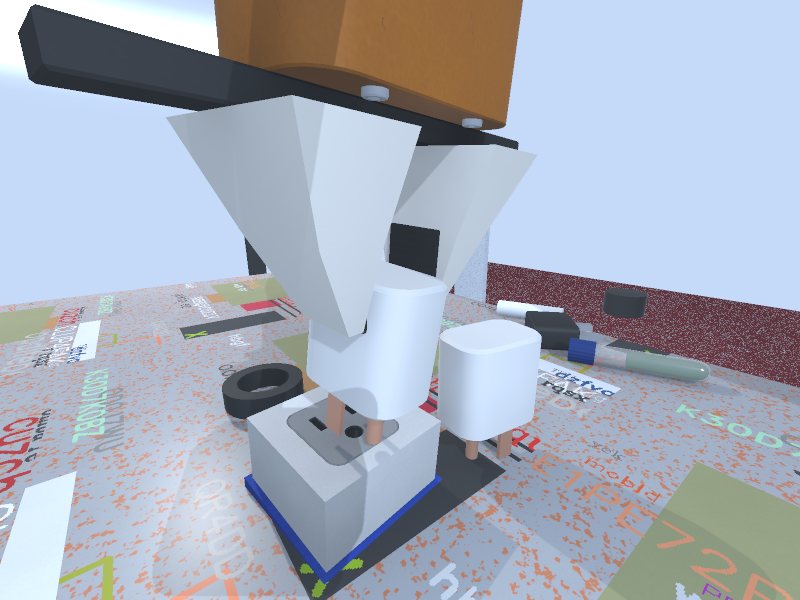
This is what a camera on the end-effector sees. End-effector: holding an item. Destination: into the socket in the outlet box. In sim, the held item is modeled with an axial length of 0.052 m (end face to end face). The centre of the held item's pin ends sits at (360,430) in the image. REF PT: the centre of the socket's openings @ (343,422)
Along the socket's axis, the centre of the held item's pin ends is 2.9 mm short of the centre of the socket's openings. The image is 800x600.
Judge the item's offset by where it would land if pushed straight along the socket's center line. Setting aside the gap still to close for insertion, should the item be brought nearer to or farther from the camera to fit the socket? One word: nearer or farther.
farther

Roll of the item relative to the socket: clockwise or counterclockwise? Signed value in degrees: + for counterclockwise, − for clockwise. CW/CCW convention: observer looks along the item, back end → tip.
3

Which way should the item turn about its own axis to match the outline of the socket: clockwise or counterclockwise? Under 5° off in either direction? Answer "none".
none

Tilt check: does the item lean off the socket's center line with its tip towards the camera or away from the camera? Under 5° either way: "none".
none

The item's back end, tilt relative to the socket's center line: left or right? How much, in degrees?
5° right

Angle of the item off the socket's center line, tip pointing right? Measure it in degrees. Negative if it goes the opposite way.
-5
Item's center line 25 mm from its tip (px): (368,359)
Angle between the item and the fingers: 5°
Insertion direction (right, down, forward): [-0.05, 0.95, 0.32]
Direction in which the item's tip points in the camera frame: [-0.13, 0.95, 0.29]
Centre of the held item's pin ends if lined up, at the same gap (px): (343,415)
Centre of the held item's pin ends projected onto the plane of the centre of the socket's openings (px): (360,438)
